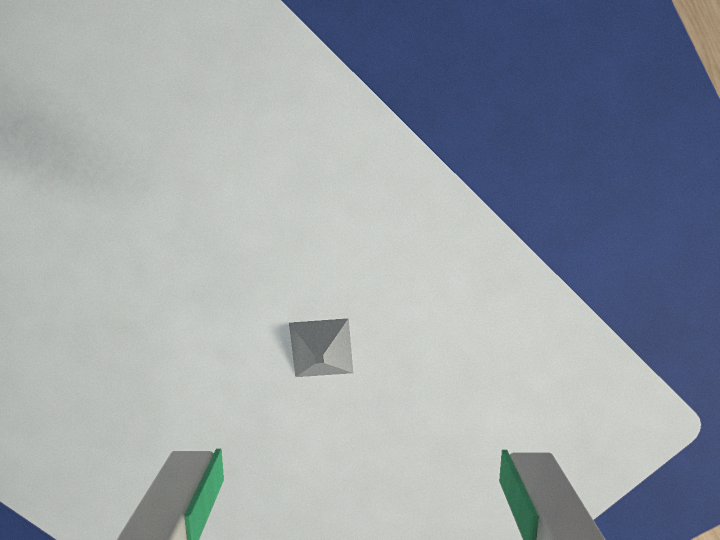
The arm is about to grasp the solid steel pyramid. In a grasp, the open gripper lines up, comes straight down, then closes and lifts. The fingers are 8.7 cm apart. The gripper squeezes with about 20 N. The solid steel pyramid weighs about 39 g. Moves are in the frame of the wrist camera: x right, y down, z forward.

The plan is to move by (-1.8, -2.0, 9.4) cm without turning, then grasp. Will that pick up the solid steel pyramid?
No

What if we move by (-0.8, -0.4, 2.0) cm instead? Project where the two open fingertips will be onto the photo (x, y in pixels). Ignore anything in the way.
(215, 430) and (460, 431)

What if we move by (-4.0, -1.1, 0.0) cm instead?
(96, 429) and (373, 431)

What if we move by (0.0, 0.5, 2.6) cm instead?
(243, 447) and (479, 449)

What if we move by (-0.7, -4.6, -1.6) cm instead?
(181, 323) and (491, 324)
